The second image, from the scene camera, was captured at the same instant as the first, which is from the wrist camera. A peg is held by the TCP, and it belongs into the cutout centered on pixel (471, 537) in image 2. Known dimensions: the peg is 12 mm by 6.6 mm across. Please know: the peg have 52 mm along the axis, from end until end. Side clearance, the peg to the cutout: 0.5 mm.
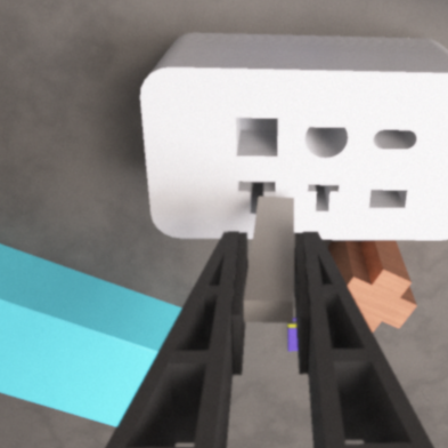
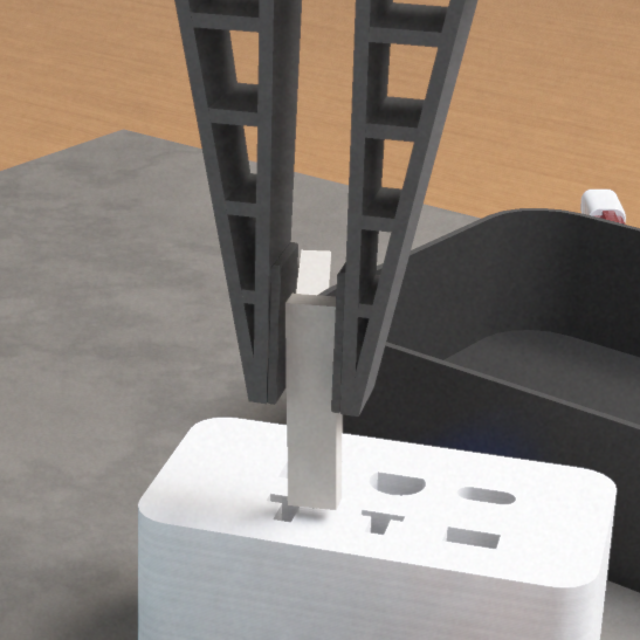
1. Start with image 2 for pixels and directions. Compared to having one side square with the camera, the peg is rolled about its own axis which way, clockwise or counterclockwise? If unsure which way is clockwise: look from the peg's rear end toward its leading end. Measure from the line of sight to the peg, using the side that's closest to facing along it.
Clockwise
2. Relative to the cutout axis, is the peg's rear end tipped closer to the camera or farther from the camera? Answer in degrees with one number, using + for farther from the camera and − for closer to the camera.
1
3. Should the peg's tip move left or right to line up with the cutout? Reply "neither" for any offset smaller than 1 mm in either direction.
Right
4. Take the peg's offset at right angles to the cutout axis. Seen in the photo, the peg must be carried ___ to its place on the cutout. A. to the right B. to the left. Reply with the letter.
A
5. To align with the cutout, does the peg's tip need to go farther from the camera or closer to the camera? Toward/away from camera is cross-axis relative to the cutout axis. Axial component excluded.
Closer
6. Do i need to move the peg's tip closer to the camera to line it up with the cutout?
Yes
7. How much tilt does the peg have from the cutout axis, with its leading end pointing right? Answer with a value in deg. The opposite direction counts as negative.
2
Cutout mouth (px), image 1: (388, 199)
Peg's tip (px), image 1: (276, 205)
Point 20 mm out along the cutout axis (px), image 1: (401, 231)
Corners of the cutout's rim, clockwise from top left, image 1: (370, 189), (408, 189), (405, 208), (368, 208)
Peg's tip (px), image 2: (315, 501)
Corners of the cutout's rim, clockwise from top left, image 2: (447, 526), (501, 534), (496, 549), (441, 541)
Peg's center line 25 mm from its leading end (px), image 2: (314, 407)
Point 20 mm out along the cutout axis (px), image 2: (477, 462)
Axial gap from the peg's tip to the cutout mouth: 3.6 mm
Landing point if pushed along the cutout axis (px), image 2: (314, 514)
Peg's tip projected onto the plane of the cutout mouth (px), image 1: (276, 200)
